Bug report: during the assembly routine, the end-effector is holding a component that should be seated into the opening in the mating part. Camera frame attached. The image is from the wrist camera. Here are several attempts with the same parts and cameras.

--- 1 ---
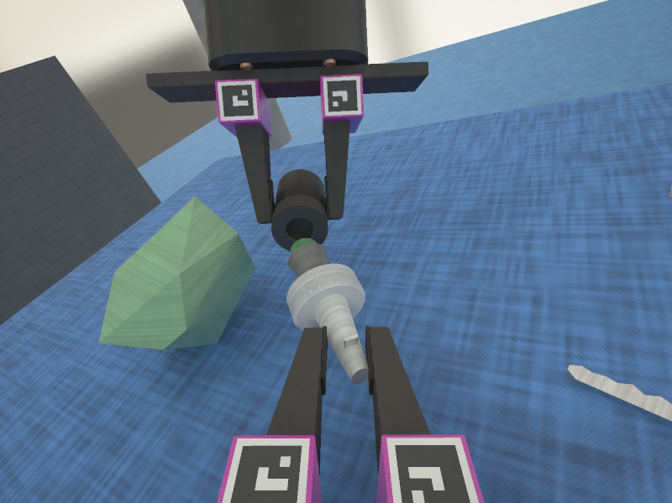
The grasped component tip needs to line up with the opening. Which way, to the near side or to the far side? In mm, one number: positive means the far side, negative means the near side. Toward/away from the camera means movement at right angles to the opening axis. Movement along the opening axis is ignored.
-3.6

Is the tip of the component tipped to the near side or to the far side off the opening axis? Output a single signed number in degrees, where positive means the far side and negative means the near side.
-6

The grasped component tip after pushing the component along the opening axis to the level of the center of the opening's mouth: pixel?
(303, 237)

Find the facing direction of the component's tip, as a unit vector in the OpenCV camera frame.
[-0.35, -0.64, 0.69]

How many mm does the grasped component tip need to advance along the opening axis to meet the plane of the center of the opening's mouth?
8.1 mm

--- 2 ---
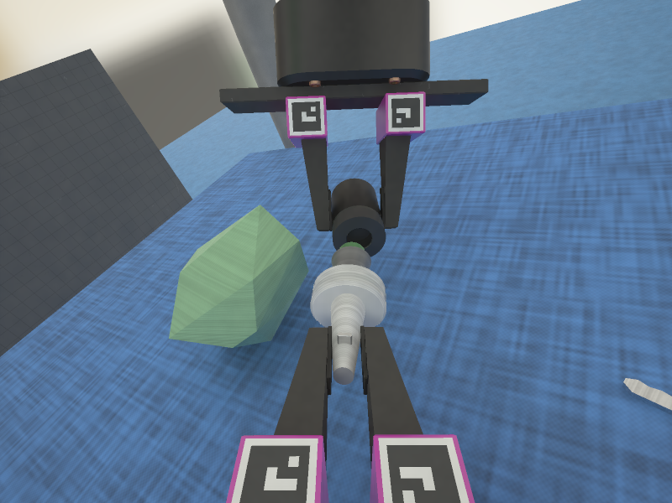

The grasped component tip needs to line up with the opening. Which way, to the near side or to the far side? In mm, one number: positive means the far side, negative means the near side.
+0.9

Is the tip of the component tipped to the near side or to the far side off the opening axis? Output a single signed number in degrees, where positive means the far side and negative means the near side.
+1

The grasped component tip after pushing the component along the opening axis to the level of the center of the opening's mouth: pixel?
(350, 238)

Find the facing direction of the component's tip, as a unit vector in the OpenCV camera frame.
[0.08, -0.59, 0.80]

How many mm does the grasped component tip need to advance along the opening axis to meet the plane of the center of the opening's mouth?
9.9 mm

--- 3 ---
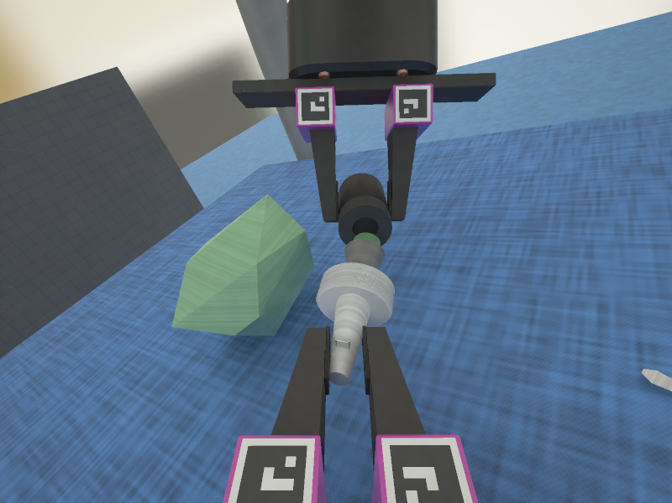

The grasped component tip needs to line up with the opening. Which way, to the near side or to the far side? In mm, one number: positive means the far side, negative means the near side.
+1.7

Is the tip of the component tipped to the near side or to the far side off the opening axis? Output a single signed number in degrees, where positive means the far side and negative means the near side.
-10

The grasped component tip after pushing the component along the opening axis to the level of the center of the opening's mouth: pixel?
(365, 226)

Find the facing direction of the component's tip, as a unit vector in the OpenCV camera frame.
[0.21, -0.69, 0.69]

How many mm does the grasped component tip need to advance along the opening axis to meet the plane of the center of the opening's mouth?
13.4 mm

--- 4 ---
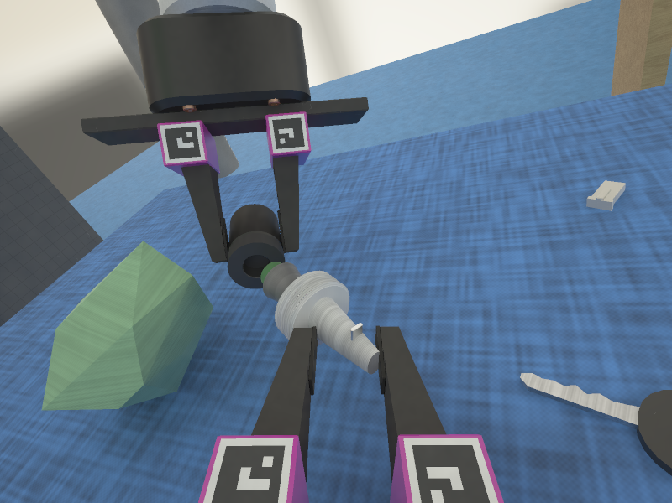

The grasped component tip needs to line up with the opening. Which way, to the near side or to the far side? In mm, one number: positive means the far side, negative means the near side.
+0.6

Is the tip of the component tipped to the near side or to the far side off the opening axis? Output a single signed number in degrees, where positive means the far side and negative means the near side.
+3

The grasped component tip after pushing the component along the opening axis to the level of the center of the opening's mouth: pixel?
(271, 264)

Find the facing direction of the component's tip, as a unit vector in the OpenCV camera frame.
[-0.63, -0.40, 0.67]

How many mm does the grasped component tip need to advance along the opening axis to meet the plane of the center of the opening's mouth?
6.8 mm

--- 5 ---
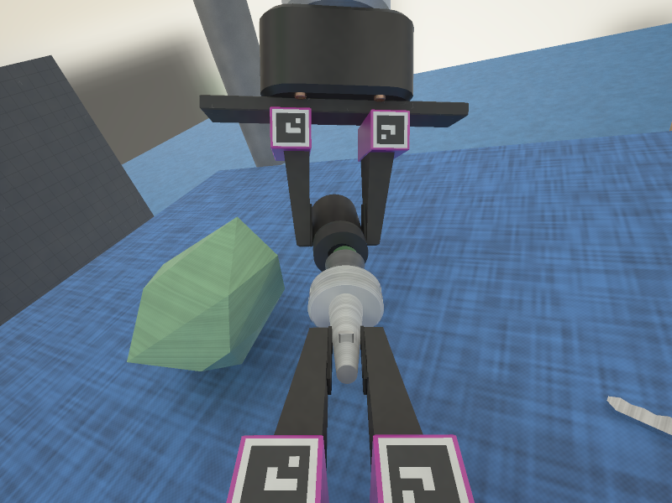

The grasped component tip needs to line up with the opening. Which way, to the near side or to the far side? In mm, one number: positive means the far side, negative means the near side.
+0.2

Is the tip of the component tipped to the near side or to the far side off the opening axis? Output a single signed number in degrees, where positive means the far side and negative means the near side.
+1

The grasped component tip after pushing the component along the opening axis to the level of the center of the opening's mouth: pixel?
(344, 254)

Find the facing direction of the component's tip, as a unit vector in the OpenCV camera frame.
[0.01, -0.55, 0.83]

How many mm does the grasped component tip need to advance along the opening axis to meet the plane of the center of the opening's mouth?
1.6 mm

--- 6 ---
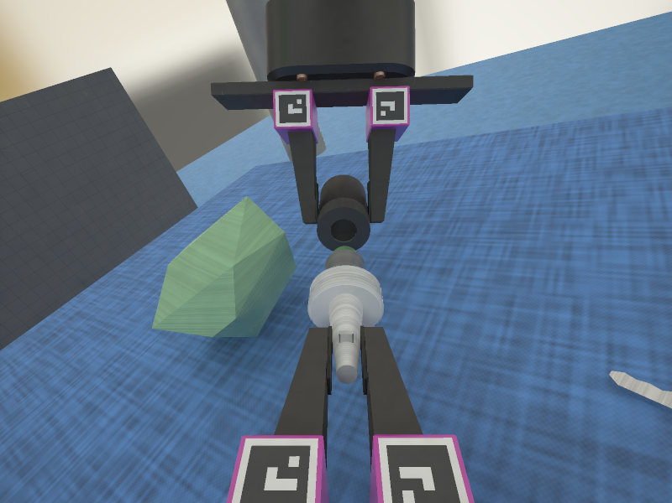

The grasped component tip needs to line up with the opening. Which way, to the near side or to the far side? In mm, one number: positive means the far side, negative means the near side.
-6.0

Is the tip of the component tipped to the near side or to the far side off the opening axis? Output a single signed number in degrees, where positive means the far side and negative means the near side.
0

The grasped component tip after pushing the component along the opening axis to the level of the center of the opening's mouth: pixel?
(344, 242)

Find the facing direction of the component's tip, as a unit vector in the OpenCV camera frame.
[0.01, -0.55, 0.83]

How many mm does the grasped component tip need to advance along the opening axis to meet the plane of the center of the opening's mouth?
11.5 mm

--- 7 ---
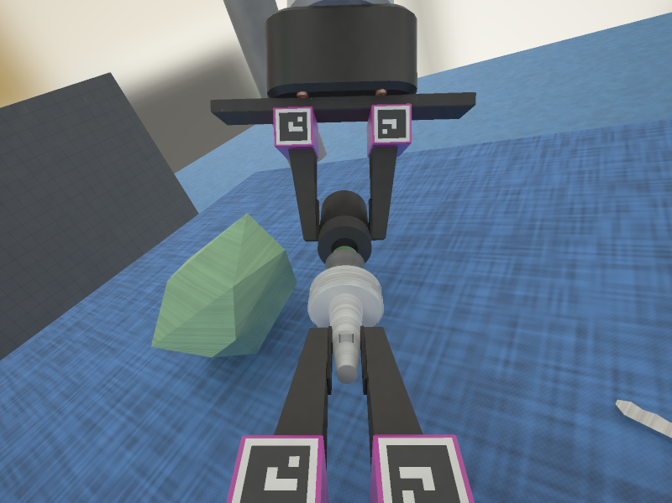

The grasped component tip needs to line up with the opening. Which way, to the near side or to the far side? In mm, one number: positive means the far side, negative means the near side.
0.0

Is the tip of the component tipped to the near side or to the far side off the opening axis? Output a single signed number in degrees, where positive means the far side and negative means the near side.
0

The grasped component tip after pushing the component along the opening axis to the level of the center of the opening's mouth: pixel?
(344, 249)

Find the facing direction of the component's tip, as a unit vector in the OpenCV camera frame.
[0.01, -0.55, 0.83]

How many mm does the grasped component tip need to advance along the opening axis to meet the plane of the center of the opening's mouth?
5.3 mm

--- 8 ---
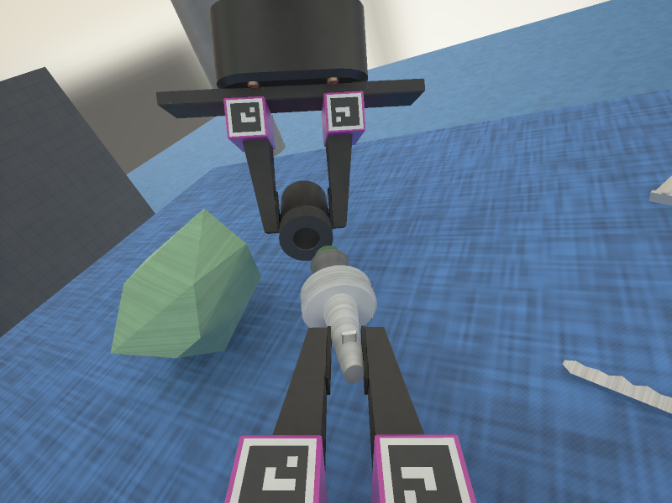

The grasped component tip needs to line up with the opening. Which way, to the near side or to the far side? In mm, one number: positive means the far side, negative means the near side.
-3.3

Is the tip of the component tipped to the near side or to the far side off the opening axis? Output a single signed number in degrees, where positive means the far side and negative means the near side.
0

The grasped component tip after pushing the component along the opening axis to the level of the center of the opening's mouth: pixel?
(326, 243)

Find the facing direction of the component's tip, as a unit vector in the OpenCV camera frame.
[-0.15, -0.56, 0.82]

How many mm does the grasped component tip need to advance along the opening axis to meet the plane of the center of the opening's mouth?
9.7 mm
